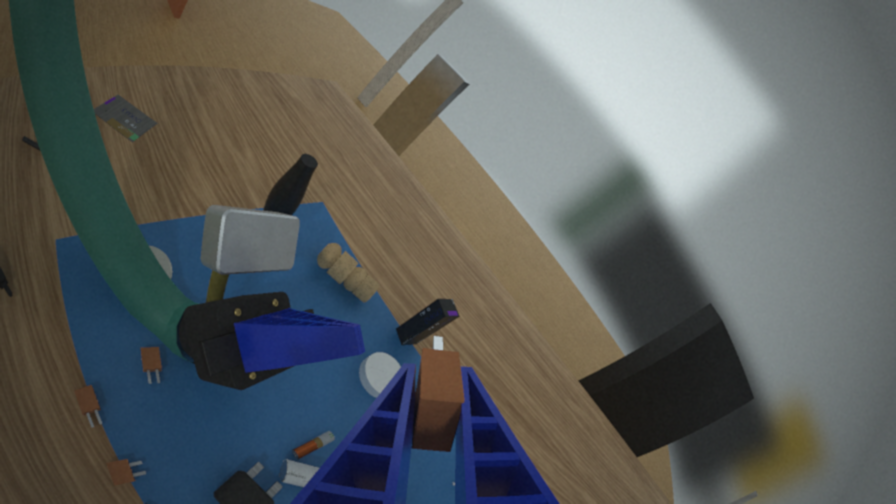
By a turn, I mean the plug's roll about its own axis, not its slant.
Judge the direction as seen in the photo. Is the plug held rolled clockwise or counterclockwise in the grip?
clockwise
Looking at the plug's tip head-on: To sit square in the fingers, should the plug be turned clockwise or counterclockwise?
clockwise
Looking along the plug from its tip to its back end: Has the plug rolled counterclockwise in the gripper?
yes
